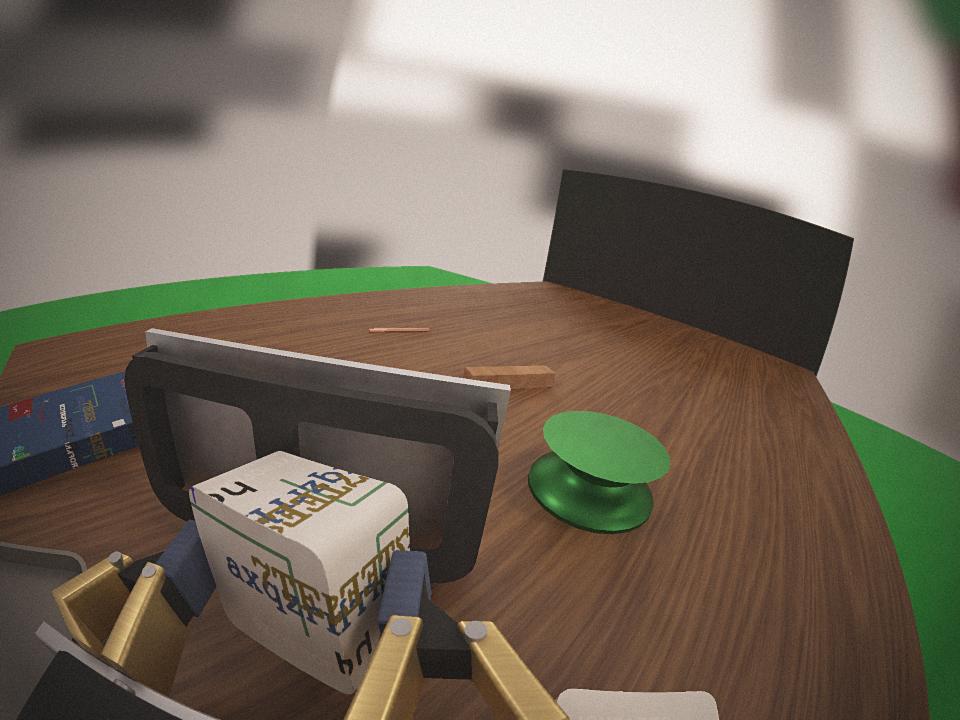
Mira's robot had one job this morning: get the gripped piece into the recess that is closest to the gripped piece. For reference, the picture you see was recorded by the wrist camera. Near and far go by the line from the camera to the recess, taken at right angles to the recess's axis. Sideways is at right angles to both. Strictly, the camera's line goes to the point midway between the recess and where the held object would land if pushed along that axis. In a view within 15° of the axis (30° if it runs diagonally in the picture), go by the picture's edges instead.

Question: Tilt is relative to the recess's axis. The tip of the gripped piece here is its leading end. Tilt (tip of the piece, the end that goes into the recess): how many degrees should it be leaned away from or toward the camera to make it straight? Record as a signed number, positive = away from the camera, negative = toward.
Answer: -3°
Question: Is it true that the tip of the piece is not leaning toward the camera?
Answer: Yes
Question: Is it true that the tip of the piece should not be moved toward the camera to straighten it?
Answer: No
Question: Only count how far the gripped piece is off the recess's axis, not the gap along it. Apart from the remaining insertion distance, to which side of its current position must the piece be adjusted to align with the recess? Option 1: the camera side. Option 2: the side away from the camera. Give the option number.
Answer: 1
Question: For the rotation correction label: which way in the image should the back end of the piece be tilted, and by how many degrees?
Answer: Right, 23°
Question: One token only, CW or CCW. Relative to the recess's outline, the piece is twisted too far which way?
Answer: CCW
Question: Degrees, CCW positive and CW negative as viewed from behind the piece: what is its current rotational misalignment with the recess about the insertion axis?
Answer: 9°
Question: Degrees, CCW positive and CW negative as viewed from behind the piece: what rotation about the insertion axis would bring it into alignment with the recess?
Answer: -9°
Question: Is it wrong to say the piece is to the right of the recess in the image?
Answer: Yes
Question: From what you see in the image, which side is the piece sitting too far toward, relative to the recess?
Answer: The left
